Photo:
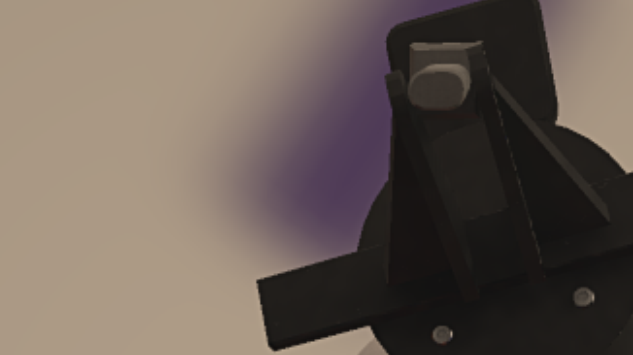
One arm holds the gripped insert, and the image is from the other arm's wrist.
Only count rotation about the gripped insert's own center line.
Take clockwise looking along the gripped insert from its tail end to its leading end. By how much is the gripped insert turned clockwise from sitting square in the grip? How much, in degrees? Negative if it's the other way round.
-16
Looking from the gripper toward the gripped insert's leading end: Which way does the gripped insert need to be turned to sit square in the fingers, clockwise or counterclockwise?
clockwise
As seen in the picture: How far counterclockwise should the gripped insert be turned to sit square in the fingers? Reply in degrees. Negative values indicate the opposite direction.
16
